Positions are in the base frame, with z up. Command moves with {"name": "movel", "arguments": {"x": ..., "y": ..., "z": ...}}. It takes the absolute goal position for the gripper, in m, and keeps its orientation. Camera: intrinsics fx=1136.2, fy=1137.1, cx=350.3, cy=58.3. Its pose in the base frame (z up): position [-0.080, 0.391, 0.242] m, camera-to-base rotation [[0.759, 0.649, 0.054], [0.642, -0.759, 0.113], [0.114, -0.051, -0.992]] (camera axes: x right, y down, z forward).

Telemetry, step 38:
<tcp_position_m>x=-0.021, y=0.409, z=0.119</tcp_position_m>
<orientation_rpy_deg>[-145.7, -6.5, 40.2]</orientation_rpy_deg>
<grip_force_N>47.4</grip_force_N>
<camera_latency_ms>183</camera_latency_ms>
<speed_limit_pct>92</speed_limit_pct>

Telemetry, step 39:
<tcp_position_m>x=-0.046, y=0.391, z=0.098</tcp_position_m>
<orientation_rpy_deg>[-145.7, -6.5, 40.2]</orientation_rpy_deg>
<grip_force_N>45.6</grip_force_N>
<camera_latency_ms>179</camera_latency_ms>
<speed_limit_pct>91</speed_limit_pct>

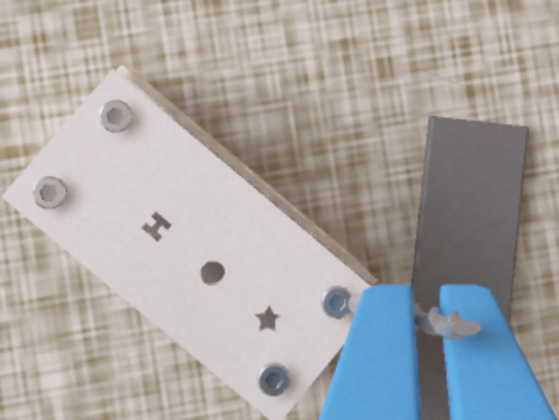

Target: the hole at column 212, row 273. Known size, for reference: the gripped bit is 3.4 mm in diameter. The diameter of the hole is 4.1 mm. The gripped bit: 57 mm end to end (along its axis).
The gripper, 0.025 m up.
{"name": "movel", "arguments": {"x": -0.046, "y": 0.391, "z": 0.123}}

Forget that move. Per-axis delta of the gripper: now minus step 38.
x=-0.025, y=-0.018, z=-0.021

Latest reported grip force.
45.6 N

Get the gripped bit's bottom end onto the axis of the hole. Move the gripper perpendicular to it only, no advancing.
{"name": "movel", "arguments": {"x": -0.066, "y": 0.379, "z": 0.098}}
